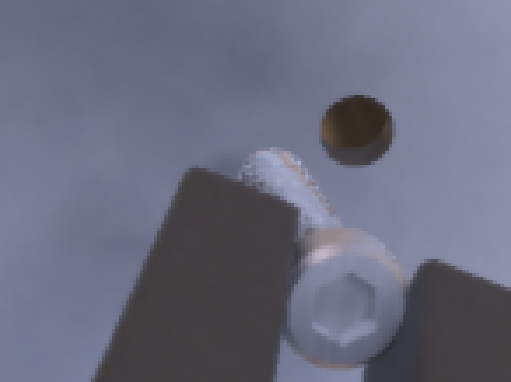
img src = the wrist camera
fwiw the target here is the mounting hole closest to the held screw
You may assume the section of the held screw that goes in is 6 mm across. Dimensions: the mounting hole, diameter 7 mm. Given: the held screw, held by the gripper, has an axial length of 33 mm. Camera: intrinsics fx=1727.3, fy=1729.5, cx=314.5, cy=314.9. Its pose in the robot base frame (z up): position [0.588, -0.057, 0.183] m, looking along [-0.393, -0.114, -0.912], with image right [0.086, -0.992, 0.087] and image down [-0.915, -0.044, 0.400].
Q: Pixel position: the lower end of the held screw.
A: (271, 179)
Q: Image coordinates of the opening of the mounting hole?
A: (356, 131)
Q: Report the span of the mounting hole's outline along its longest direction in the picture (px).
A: 75
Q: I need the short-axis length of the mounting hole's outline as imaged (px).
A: 71
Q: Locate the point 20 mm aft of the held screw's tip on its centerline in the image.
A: (312, 251)
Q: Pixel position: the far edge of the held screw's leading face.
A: (280, 210)
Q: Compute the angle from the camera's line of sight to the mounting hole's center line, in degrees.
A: 19
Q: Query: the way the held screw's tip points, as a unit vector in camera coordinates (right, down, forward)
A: [-0.18, -0.34, 0.92]
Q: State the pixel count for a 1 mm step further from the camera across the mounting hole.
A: 10.2
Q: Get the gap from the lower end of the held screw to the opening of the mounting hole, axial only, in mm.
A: 12.8
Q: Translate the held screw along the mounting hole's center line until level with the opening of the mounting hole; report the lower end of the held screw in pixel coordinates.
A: (262, 134)
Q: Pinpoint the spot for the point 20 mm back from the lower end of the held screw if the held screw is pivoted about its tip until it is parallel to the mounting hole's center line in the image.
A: (288, 267)
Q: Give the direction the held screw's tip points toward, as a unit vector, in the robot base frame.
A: [-0.07, 0.09, -0.99]
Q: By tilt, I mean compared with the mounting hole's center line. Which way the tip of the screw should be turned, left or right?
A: It should be turned to the right.
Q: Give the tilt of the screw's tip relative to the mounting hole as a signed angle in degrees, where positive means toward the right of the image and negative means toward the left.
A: -6°
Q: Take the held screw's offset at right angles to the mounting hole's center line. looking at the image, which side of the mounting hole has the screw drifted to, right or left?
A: left
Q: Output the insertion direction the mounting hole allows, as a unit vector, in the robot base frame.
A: [0.00, 0.00, -1.00]
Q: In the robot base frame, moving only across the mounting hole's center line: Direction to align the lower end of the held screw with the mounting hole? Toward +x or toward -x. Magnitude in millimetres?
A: 0.8 mm +x
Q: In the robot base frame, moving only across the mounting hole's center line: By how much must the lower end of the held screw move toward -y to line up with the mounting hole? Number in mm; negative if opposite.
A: +8.8
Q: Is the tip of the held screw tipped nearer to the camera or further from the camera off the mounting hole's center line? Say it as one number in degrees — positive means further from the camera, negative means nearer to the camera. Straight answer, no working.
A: +2
